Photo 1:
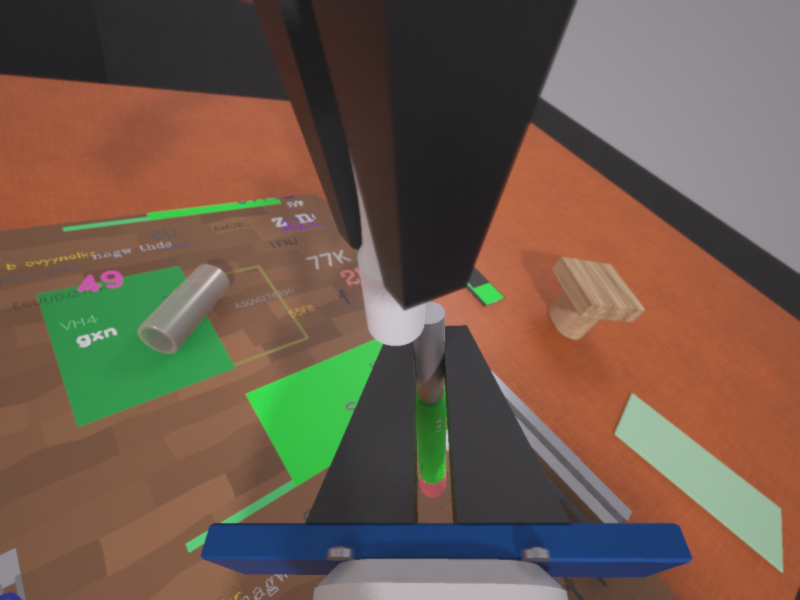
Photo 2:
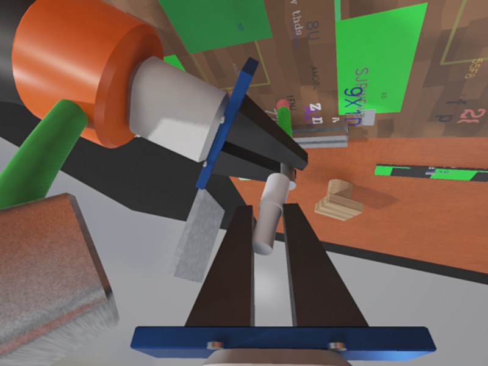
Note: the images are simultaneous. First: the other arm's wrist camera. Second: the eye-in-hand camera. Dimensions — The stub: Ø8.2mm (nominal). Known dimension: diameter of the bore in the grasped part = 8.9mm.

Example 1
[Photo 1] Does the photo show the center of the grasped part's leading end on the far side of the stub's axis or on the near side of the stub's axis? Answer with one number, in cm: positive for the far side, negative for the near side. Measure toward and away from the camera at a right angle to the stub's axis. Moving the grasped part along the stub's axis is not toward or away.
-1.02
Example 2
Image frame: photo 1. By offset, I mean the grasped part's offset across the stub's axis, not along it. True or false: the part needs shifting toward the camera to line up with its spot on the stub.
False
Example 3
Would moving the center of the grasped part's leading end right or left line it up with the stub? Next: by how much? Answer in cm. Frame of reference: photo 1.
Right, 0.76 cm
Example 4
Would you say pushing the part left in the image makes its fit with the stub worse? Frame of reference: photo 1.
Yes
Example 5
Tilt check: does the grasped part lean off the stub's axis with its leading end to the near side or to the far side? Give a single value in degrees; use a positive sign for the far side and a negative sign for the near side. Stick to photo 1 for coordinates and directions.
+12
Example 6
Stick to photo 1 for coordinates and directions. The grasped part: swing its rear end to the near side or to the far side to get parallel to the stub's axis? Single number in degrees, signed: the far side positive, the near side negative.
+12
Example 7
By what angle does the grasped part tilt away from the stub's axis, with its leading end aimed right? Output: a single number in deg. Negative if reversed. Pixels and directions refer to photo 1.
-3
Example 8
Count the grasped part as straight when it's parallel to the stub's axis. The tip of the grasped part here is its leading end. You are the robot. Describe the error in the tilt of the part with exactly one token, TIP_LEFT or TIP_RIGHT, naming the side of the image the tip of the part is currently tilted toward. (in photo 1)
TIP_LEFT
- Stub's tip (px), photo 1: (428, 312)
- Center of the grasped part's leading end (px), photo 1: (395, 321)
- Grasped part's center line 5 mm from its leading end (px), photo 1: (395, 308)
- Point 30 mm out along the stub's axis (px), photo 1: (425, 199)
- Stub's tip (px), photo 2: (288, 185)
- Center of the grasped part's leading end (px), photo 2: (278, 181)
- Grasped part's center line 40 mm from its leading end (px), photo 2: (261, 245)
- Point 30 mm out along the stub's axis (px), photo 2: (291, 229)
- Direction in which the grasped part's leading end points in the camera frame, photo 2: [0.28, -0.69, 0.67]
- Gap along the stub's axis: 0.72 cm
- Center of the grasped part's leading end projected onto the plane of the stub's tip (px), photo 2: (278, 172)
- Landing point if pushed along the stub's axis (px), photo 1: (398, 344)
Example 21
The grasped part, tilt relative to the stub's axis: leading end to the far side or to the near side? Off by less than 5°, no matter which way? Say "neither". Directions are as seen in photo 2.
neither
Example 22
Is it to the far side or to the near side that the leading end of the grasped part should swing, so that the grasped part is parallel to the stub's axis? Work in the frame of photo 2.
Near side
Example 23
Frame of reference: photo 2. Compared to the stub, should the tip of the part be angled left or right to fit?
Left.
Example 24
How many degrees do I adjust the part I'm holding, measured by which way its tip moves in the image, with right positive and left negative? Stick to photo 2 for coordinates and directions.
-12°
